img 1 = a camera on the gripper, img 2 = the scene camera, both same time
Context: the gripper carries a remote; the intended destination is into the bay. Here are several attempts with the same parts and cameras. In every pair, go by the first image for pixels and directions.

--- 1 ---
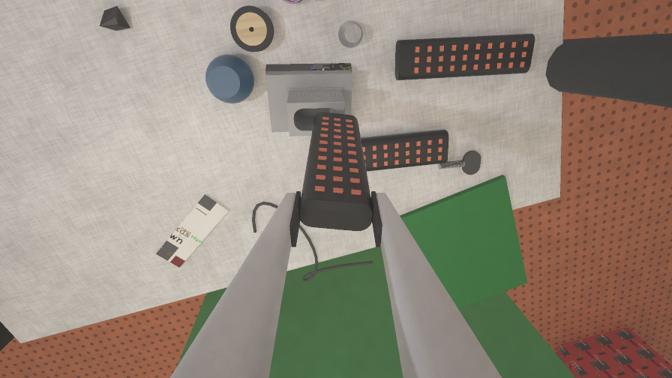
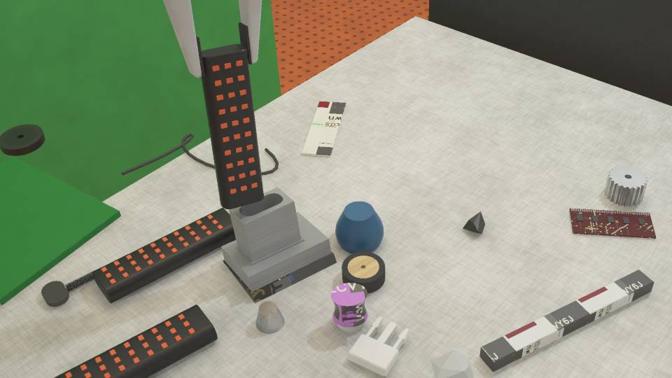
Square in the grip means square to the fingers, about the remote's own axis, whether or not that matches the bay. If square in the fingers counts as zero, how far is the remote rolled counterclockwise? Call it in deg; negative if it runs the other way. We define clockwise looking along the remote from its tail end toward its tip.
-6.5
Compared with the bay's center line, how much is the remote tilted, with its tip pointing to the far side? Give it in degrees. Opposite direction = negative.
0.8
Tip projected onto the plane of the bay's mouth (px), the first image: (334, 118)
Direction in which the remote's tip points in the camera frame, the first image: [0.00, -0.51, 0.86]

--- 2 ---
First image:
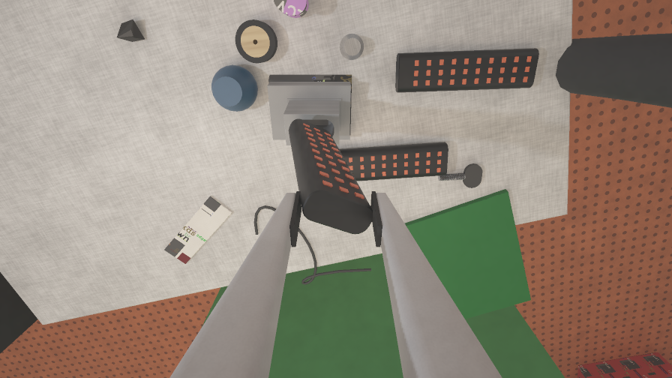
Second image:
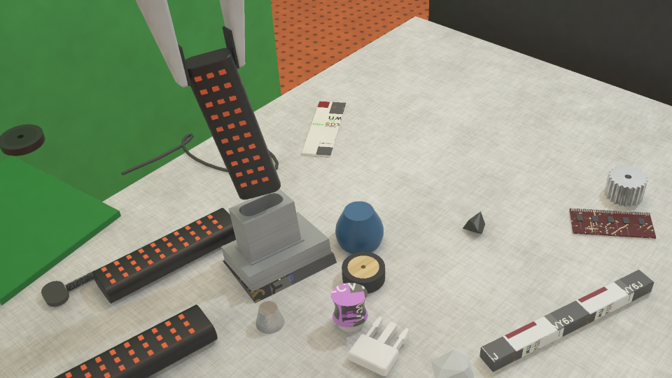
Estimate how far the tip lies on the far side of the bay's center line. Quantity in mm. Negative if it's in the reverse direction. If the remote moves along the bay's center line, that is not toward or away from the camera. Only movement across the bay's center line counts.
-2.8
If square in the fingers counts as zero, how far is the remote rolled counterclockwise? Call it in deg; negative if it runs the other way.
-26.3
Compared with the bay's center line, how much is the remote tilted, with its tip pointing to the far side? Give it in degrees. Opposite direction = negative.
6.2
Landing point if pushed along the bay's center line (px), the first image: (311, 127)
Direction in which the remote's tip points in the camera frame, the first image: [-0.18, -0.44, 0.88]
